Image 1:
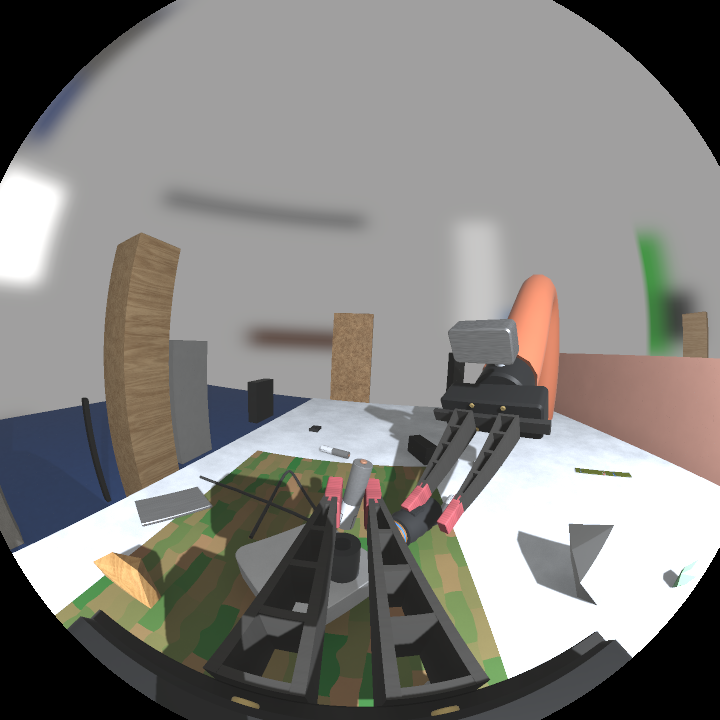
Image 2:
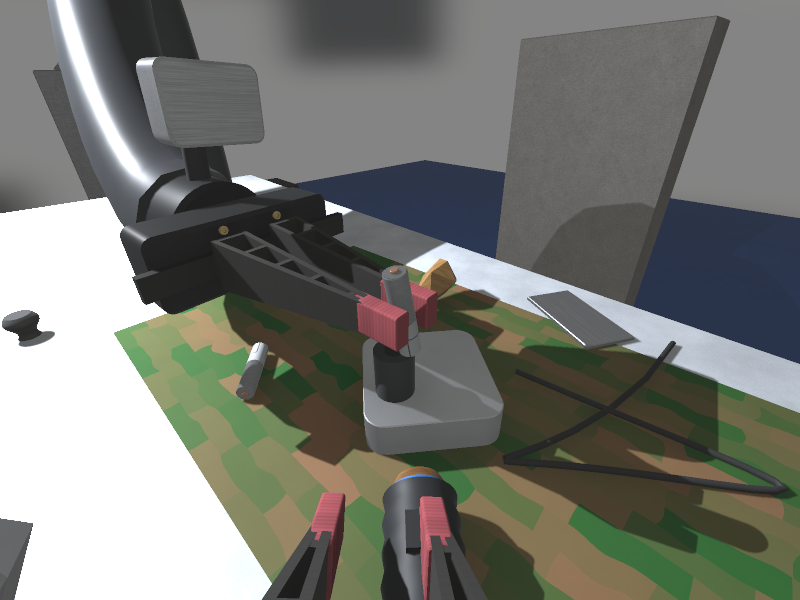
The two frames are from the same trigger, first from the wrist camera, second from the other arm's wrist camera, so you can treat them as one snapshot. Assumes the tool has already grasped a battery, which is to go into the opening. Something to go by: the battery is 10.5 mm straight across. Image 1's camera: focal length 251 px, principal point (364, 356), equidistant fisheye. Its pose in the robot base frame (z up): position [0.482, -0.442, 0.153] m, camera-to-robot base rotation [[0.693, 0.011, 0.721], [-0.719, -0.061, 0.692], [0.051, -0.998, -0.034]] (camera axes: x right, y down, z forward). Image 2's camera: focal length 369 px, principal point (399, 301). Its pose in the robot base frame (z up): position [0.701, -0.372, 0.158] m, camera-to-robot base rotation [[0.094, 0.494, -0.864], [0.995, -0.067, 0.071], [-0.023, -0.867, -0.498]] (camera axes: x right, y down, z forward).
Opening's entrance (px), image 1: (342, 543)
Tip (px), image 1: (344, 524)
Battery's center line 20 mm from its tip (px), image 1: (352, 499)
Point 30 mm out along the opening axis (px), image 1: (342, 503)
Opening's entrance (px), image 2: (393, 349)
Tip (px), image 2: (410, 349)
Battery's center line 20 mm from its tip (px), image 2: (403, 317)
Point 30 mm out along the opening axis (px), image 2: (391, 296)
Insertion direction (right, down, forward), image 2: [0.02, 0.87, 0.50]
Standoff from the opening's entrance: 0.59 cm
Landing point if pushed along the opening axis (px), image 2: (410, 359)
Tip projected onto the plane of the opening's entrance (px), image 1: (344, 531)

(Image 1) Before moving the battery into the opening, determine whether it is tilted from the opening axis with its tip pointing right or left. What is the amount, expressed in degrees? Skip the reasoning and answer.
11° left

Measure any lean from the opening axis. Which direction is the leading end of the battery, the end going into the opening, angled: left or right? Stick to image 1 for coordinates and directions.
left

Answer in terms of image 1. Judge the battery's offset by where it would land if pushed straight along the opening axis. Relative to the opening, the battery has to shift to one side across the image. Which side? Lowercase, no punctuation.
left

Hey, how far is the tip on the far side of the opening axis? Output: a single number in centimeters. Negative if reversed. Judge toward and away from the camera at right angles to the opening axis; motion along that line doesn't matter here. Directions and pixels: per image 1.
1.11

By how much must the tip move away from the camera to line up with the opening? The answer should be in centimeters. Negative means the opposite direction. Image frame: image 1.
-1.11

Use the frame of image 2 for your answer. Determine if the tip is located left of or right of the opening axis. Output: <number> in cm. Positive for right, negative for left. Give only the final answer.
0.80

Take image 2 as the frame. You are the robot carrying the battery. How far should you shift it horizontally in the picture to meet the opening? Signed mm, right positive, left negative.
-8.0 mm
